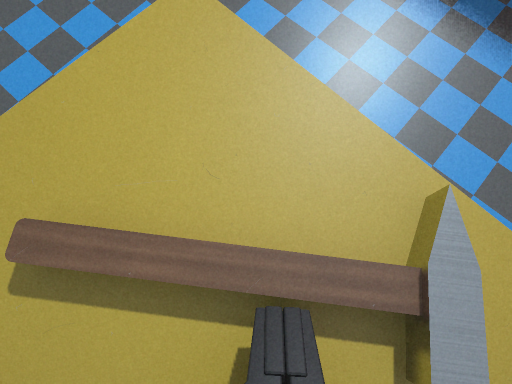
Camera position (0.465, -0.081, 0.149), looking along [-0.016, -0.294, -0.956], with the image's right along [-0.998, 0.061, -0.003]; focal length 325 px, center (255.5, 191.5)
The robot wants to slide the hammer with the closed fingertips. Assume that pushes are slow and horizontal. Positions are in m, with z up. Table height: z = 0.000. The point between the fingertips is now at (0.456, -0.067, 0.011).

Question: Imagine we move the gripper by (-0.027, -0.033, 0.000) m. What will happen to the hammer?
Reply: It slides, and turns clockwise by about 35° (seen from above).

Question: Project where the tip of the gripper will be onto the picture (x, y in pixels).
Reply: (338, 239)

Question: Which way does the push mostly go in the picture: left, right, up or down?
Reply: up

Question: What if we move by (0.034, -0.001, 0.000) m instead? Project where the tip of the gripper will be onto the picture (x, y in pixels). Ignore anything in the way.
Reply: (195, 328)

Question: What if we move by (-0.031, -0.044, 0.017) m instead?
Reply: (355, 203)
